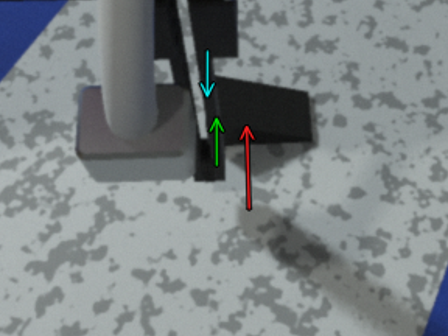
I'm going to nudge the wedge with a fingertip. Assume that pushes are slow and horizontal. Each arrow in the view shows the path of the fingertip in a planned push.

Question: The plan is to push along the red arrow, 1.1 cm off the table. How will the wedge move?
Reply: It slides along with almost no turn.
